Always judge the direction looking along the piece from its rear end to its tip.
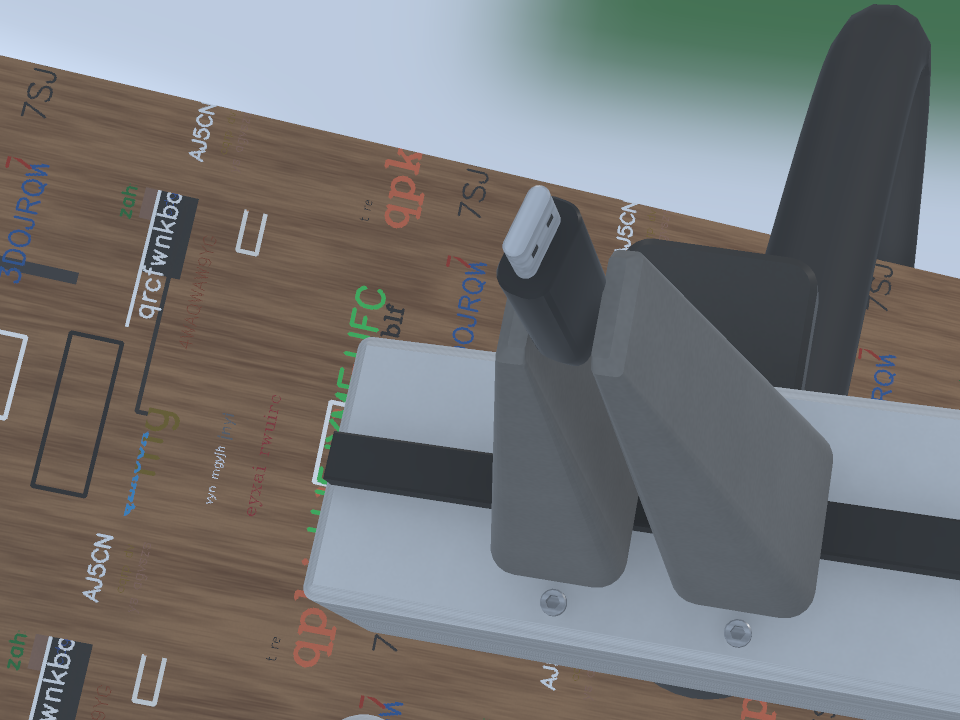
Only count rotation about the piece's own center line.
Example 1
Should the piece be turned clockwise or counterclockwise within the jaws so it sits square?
Clockwise
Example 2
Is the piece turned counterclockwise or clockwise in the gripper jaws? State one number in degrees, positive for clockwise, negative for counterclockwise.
-15
